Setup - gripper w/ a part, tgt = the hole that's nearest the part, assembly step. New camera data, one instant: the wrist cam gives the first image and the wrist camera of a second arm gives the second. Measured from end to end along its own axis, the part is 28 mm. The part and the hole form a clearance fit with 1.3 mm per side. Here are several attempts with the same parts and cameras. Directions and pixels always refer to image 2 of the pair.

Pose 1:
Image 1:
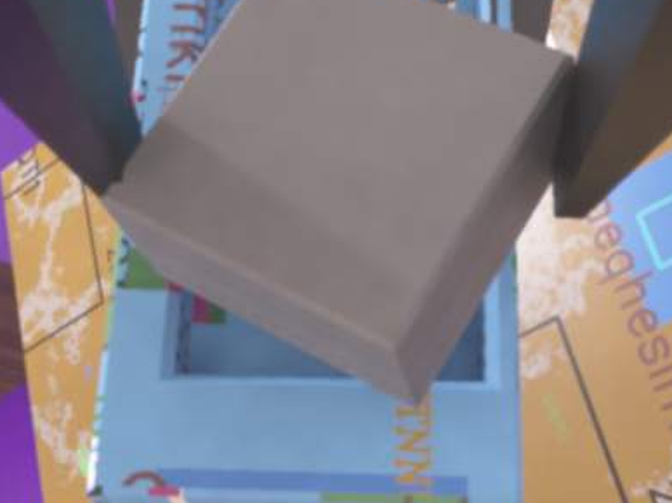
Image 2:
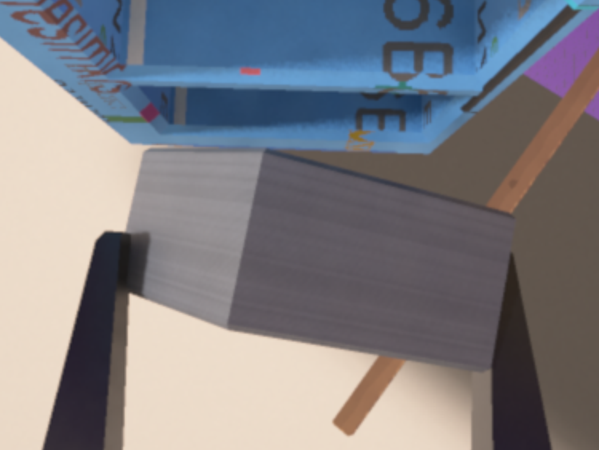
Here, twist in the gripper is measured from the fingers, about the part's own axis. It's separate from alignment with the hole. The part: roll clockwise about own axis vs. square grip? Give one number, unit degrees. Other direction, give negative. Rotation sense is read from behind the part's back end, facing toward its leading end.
30
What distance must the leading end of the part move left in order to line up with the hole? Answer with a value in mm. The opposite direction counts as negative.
5
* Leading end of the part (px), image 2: (319, 178)
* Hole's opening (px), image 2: (295, 118)
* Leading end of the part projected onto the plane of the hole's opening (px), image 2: (321, 120)

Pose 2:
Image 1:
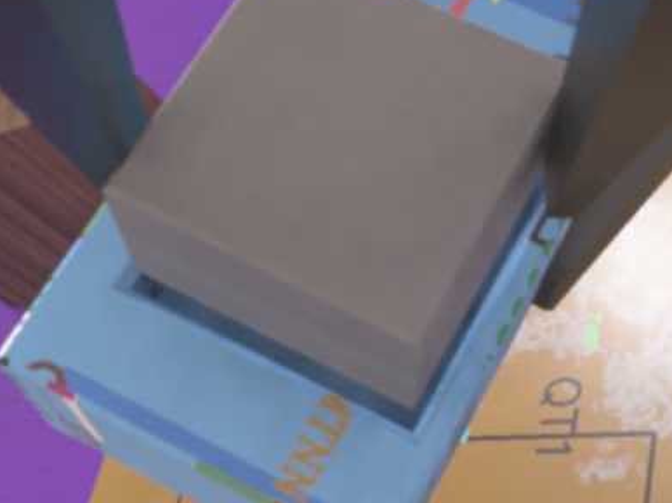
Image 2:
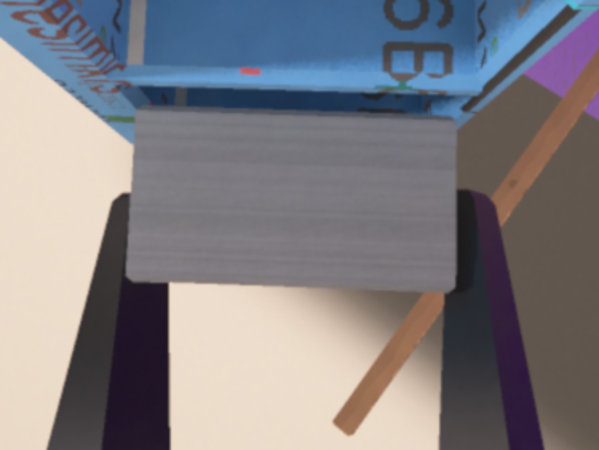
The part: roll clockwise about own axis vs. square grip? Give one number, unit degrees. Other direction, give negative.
27
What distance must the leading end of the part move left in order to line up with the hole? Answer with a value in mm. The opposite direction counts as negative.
0
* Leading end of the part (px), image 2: (295, 132)
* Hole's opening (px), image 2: (295, 118)
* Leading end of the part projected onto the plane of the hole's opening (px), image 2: (295, 118)

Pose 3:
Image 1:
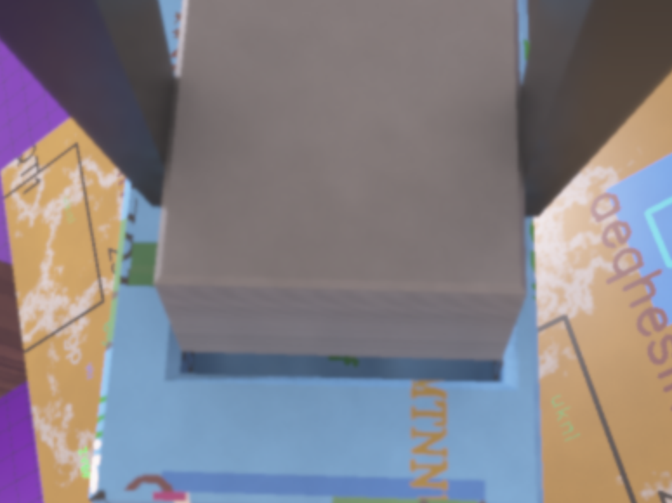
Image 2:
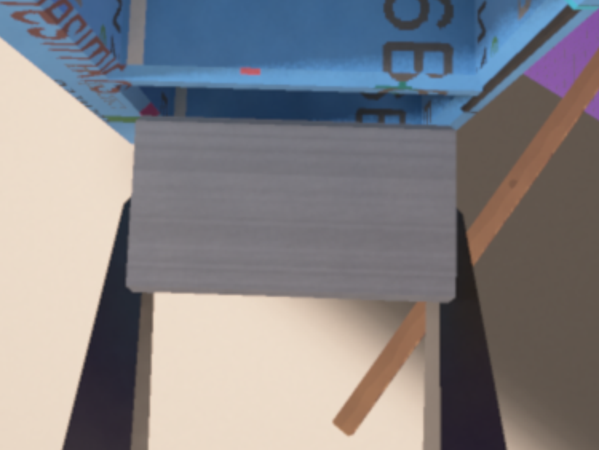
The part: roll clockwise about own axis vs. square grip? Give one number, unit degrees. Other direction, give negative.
0
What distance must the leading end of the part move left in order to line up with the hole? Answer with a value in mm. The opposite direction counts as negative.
0
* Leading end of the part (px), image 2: (294, 140)
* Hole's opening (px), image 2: (295, 118)
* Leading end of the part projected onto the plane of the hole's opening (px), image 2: (295, 118)
